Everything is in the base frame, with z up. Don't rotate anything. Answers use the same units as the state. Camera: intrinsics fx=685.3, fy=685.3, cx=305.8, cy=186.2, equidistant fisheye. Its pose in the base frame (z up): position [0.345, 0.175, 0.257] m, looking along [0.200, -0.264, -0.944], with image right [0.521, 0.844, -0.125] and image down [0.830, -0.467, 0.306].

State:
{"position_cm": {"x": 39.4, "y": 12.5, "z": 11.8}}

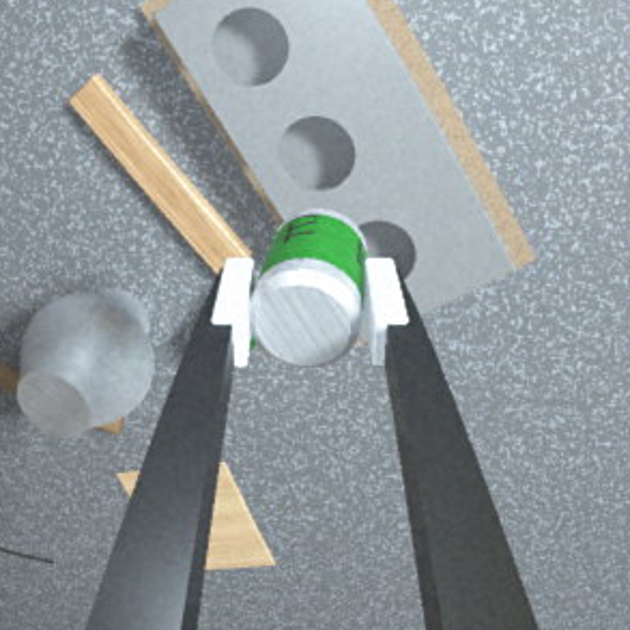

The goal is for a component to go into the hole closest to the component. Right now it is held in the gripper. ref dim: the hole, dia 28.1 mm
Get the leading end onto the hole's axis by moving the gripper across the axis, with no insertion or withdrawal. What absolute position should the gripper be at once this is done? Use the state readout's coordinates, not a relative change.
{"x": 38.7, "y": 11.8, "z": 11.8}
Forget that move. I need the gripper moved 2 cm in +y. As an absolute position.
{"x": 39.4, "y": 14.5, "z": 11.8}
